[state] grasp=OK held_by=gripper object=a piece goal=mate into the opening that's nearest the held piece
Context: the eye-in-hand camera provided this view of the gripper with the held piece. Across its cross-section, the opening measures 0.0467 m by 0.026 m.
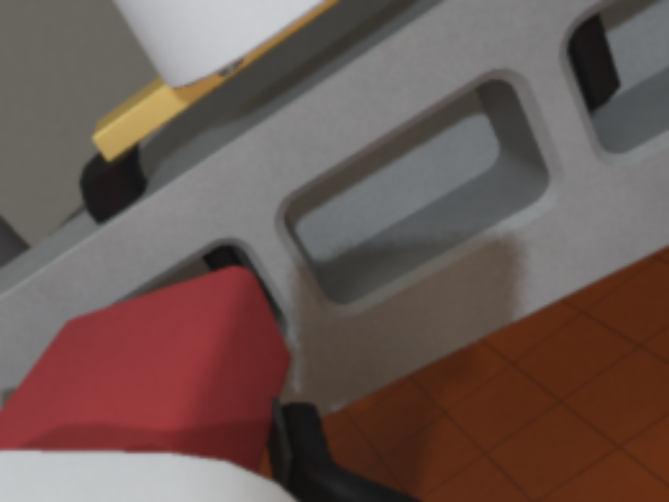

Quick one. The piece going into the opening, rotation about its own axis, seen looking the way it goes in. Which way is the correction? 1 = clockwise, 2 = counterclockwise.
2

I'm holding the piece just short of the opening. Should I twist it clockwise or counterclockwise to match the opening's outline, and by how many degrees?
Counterclockwise, 8 degrees.

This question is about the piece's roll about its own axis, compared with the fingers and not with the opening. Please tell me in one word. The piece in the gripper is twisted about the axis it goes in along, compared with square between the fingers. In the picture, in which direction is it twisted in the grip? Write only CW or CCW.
CCW

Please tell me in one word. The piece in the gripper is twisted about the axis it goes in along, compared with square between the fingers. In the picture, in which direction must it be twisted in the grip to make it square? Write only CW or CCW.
CW

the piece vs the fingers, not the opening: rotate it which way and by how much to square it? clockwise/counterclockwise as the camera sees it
clockwise, 27°

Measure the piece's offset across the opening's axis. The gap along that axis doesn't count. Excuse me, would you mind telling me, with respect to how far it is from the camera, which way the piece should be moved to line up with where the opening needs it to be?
Farther from the camera

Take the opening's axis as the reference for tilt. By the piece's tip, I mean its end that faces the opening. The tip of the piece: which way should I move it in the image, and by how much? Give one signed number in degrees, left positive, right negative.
14°

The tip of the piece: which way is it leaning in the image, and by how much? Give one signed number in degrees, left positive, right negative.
-14°

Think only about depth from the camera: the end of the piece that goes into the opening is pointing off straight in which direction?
Toward the camera
